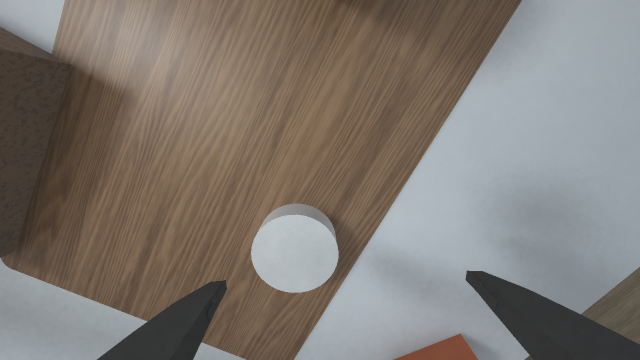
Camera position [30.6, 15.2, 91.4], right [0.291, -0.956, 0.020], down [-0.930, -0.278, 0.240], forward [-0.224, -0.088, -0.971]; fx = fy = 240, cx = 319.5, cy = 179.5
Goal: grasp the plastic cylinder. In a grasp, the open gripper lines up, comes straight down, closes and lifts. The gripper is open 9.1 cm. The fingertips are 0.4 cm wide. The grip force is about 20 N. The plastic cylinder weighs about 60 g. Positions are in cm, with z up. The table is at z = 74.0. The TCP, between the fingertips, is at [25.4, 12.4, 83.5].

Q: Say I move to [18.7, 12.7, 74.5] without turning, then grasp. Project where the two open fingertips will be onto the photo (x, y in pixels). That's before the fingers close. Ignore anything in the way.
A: [245, 279] and [359, 274]

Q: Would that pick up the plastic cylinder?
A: No

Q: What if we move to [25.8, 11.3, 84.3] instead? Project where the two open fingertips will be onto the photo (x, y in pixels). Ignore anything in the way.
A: [252, 297] and [513, 286]

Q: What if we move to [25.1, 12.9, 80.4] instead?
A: [238, 246] and [417, 239]

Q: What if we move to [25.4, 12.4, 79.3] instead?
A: [254, 233] and [419, 227]
